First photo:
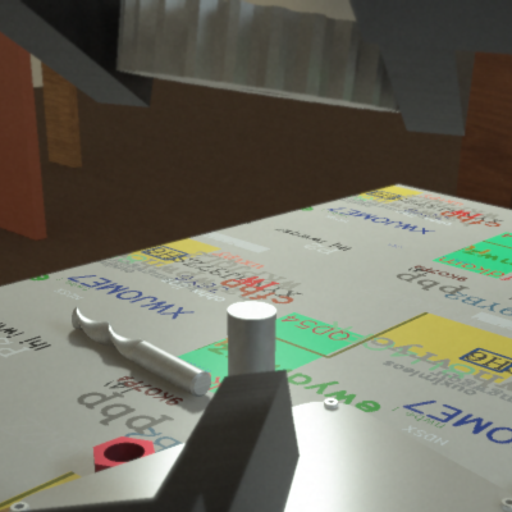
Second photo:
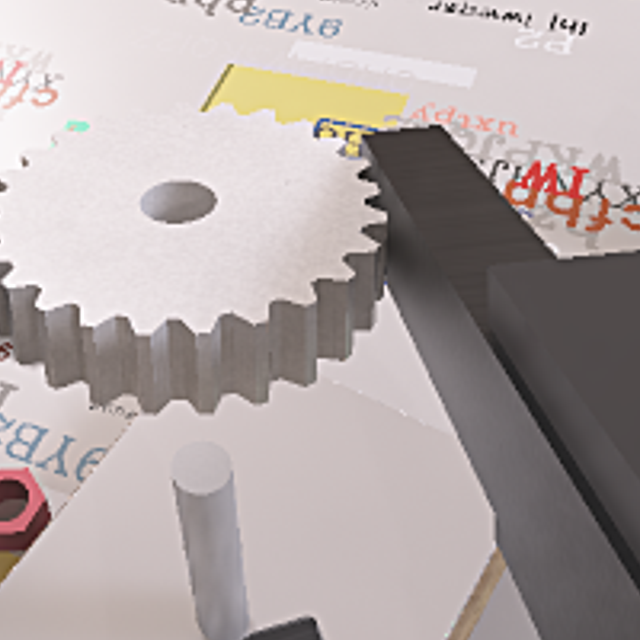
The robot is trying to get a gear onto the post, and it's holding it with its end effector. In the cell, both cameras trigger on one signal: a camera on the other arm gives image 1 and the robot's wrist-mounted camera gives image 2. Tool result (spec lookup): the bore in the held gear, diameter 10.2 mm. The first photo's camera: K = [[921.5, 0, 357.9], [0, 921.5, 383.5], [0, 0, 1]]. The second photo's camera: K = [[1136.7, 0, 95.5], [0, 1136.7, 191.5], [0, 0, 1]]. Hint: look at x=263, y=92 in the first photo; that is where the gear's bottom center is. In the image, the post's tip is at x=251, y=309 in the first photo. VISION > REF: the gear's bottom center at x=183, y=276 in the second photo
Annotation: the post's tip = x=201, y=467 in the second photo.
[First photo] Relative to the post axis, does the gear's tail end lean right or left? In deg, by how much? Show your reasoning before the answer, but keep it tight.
Bottom at x=263, y=92
10 mm back along its center line: x=269, y=35
If it were straight, that would be at x=264, y=35
The difference has a component of 5.3 px right
At about 5.47 px/mm, that's 5.3 / 5.47 = 1.0 mm
Its tail end leans asin(1.0 / 10) = 6° that way, so its bottom points left
Final answer: Right, 6°
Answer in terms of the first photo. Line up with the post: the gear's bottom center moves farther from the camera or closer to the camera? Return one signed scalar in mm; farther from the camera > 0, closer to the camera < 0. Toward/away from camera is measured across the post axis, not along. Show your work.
The first photo: bottom at x=263, y=92, post at x=251, y=309
The second photo: bottom at x=183, y=276, post at x=201, y=467
Let g be the gap along the axis, d the offset away from the first photo's camera, and s the offset to the right in the first photo
s ≈ 1.9 mm
In the first photo it looks 40.8 mm out along the axis: 0.93 g + 0.36 d = 40.8
In the second photo it looks 25.5 mm out along the axis: 0.54 g + 0.82 d + 0.2 s = 25.5
Solving: g = 43.0 mm, d = 2.3 mm
Final answer: -2.3
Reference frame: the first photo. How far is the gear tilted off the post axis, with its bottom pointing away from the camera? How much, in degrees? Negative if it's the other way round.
-9
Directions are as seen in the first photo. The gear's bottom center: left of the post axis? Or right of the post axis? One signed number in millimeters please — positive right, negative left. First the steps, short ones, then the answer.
Bottom at x=263, y=92, post at x=251, y=309
Gap along the axis ≈ 42.8 mm
Pushed straight on, it lands at x=261, y=306
Its miss has a component of 9.1 px right
Scale that way ≈ 4.88 px/mm
Offset = 9.1 / 4.88 = 1.9 mm
Final answer: 1.9
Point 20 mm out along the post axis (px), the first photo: x=252, y=214
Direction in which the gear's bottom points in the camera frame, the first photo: [-0.14, 0.95, 0.27]
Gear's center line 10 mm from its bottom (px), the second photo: x=179, y=216
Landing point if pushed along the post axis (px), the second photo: x=206, y=451
